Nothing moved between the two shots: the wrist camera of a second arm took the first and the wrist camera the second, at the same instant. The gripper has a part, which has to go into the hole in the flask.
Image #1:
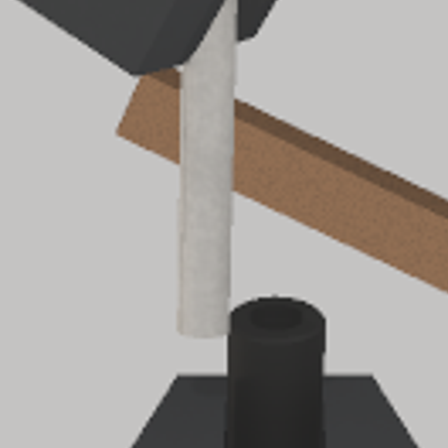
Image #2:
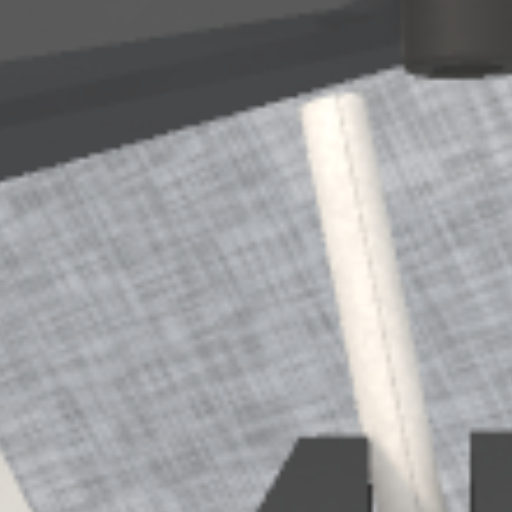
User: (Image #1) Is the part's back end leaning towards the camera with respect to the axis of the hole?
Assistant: No

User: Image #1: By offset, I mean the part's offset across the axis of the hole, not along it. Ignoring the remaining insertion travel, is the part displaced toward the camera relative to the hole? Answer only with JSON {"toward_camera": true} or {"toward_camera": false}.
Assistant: {"toward_camera": true}

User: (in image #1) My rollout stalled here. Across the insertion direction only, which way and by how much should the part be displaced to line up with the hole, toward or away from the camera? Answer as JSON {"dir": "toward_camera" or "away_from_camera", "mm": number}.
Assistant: {"dir": "away_from_camera", "mm": 8}

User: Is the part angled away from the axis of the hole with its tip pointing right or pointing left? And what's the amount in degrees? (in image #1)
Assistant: 2 deg left

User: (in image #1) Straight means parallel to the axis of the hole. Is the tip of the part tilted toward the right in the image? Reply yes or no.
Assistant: no
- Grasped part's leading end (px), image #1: (203, 330)
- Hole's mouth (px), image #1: (276, 316)
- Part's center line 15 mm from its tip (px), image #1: (206, 176)
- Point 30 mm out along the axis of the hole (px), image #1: (278, 26)
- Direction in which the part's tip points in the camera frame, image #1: [-0.03, 0.96, 0.26]
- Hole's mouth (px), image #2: (467, 69)
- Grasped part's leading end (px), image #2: (331, 104)
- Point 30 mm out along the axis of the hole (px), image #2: (482, 466)
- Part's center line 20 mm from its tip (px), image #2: (382, 362)
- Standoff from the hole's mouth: 2 mm
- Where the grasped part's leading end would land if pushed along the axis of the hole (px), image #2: (330, 72)
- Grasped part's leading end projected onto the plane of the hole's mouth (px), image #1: (203, 352)

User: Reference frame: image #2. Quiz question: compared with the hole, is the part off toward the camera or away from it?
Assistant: Toward it

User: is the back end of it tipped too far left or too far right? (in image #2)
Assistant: right

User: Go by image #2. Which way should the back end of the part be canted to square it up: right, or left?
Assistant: It should be canted left.
